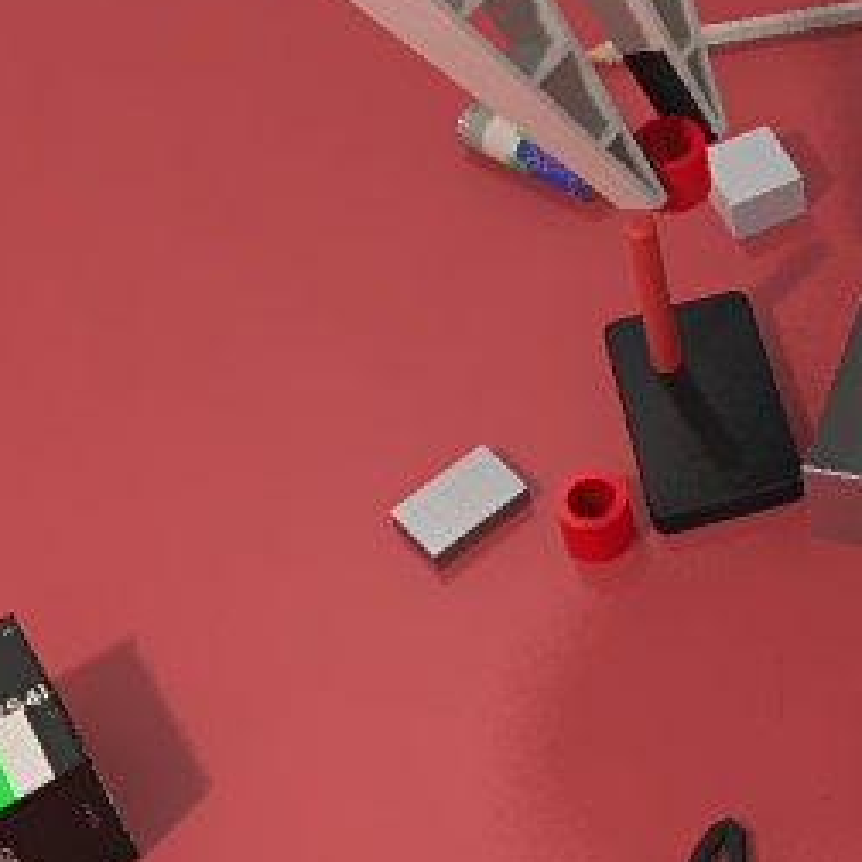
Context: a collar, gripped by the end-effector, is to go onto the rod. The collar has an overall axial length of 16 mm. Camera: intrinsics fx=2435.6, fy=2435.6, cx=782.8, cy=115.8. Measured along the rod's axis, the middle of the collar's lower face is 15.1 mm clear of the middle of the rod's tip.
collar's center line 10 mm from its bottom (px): [669, 160]

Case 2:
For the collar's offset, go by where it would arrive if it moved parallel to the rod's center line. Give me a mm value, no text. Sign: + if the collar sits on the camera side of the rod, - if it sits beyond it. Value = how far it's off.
3.8

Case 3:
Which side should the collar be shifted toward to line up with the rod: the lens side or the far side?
the far side
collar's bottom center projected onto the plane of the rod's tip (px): [681, 225]
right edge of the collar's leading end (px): [711, 179]
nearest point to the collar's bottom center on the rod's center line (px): [632, 183]

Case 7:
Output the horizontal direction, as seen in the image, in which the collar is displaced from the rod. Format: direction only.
right
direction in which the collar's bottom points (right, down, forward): [0.09, 0.70, 0.71]
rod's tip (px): [640, 223]
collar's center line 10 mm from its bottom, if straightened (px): [669, 160]
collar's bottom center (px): [674, 186]
